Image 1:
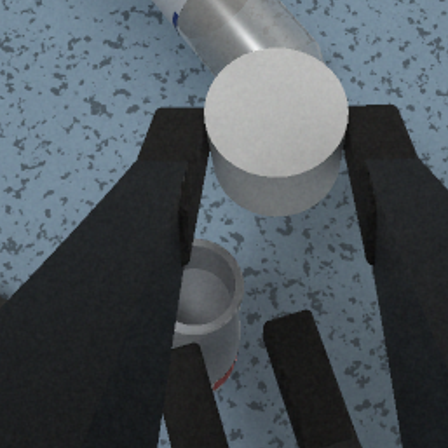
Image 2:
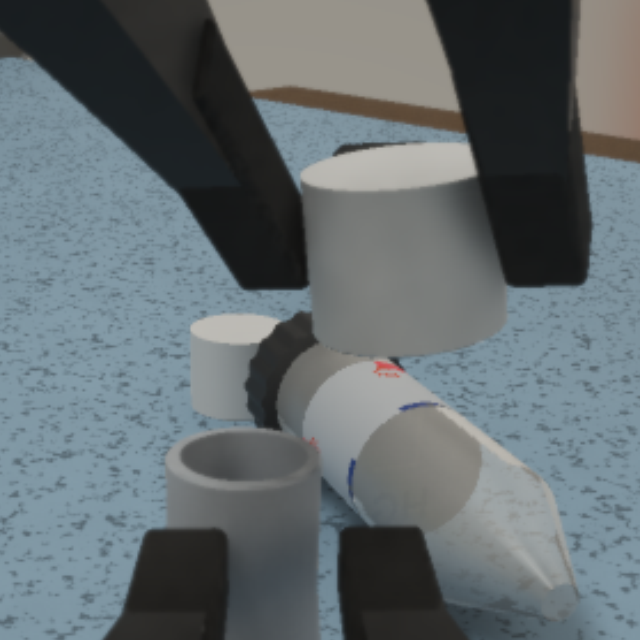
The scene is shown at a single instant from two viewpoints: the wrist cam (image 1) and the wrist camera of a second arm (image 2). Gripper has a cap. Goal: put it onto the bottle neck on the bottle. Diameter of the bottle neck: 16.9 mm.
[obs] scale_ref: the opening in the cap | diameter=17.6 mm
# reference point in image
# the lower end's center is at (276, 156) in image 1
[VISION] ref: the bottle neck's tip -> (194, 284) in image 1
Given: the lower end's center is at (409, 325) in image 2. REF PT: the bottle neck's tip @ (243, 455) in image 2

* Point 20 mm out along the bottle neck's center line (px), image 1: (197, 244)
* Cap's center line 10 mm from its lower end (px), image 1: (276, 131)
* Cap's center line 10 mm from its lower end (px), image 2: (405, 237)
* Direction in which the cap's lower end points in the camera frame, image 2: [0.11, 0.87, 0.48]
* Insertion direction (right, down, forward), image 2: [-0.01, 0.88, 0.47]
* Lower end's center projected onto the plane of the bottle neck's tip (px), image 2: (404, 407)
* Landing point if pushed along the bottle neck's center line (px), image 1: (270, 180)
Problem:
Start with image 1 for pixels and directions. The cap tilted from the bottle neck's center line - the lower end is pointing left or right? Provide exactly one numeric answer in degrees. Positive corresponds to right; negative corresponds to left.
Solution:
6
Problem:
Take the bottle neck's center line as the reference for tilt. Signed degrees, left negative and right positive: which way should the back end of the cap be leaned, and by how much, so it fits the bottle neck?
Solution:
+6°
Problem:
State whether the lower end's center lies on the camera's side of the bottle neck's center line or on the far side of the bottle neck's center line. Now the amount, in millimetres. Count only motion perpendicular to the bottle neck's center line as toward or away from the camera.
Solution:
21.5 mm to the far side
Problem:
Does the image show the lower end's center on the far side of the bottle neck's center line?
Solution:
Yes
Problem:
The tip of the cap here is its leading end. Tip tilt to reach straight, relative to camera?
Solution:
3° toward the camera.
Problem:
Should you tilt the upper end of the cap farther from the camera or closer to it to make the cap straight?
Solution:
farther
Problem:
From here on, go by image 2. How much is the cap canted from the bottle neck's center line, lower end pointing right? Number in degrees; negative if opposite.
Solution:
7
